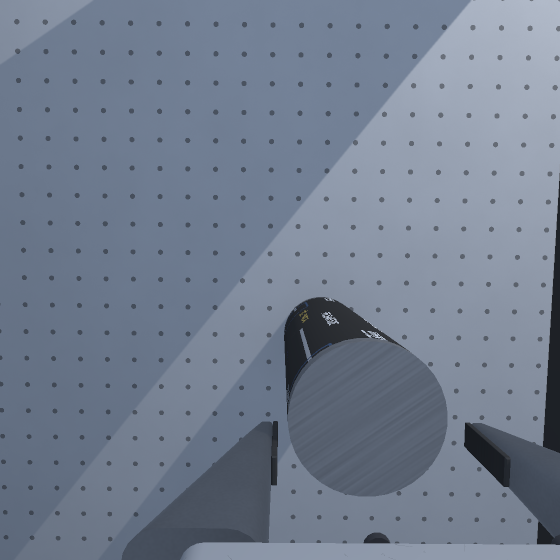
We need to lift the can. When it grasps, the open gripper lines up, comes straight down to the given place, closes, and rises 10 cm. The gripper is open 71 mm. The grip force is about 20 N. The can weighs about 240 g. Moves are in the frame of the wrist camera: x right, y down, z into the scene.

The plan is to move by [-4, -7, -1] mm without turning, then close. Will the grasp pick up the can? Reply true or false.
true

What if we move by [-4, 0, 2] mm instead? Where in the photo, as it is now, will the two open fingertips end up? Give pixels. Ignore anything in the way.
[268, 430] and [451, 431]

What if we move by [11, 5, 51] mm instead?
[299, 399] and [432, 400]
